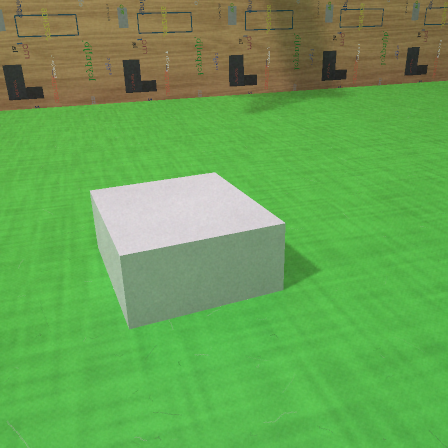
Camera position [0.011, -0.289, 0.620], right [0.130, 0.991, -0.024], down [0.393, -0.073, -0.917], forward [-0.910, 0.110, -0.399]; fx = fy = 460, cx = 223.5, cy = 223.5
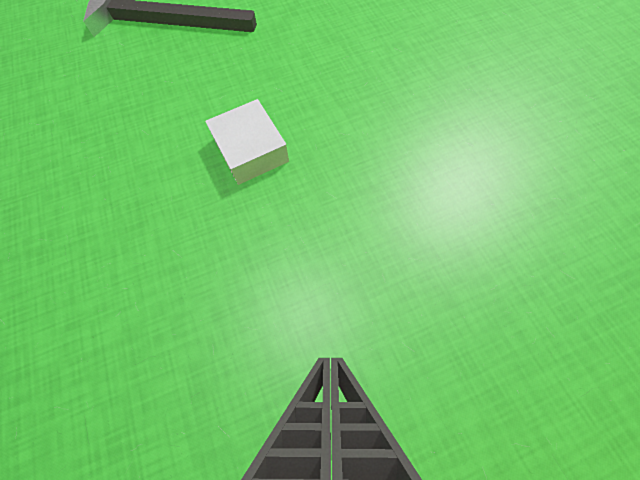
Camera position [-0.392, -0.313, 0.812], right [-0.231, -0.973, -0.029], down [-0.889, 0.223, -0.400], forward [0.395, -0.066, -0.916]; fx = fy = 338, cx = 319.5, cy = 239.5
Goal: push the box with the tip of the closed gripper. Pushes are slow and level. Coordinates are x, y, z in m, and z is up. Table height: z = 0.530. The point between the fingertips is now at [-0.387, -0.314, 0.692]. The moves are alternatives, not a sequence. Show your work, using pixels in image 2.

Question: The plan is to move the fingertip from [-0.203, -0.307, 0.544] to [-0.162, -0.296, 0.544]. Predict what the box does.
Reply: Center of mass: [248, 141]
Path: [276, 176] to [258, 145]
Looking along the push, its line passes 0.007 m right of the center of mass.
Pushing on the right turns it counterclockwise.
Answer: It slides, and turns counterclockwise by about 5° (seen from above).

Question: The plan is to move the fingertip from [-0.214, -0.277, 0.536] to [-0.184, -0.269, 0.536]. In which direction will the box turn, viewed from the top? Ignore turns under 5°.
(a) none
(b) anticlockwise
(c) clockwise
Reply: Center of mass: [248, 141]
Path: [249, 197] to [236, 174]
Looking along the push, its line passes 0.025 m left of the center of mass.
Pushing on the left turns it clockwise.
Answer: c

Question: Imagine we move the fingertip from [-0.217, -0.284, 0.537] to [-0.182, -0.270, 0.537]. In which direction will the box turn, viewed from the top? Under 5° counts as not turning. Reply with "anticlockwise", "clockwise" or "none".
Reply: Center of mass: [248, 141]
Path: [256, 198] to [236, 171]
Looking along the push, its line passes 0.026 m left of the center of mass.
Pushing on the left turns it clockwise.
Answer: clockwise

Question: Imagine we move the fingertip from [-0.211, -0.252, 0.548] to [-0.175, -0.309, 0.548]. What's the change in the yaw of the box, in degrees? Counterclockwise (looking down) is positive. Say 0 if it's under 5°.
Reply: Center of mass: [248, 141]
Path: [217, 193] to [272, 150]
Looking along the push, its line passes 0.030 m right of the center of mass.
Pushing on the right turns it counterclockwise.
Answer: 10

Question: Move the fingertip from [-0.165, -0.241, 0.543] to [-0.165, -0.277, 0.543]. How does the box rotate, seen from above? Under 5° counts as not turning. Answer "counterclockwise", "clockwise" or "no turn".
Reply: Center of mass: [248, 141]
Path: [204, 159] to [240, 152]
Looking along the push, its line passes 0.011 m right of the center of mass.
Pushing on the right turns it counterclockwise.
Answer: counterclockwise

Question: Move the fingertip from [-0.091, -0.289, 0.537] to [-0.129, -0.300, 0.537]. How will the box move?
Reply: Center of mass: [248, 141]
Path: [242, 100] to [257, 124]
Looking along the push, its line passes 0.019 m left of the center of mass.
Pushing on the left turns it clockwise.
Answer: It slides, and turns clockwise by about 30° (seen from above).
